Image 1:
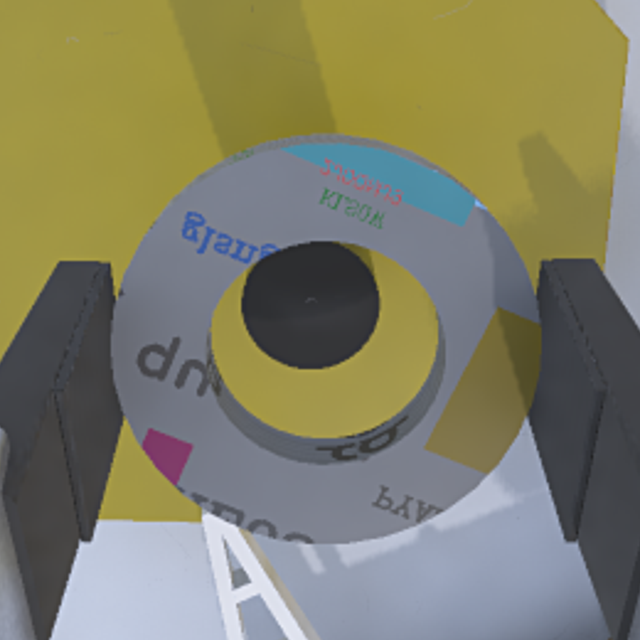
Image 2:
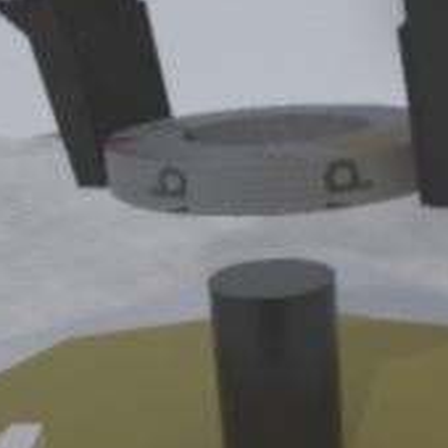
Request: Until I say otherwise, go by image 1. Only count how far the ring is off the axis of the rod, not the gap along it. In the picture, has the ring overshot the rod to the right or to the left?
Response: It has overshot to the right.
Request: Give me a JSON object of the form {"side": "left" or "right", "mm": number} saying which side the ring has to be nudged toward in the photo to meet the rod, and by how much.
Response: {"side": "left", "mm": 2.0}
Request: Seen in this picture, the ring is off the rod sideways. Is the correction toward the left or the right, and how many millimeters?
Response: Toward the left, 2.0 mm
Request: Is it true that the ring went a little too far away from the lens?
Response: No
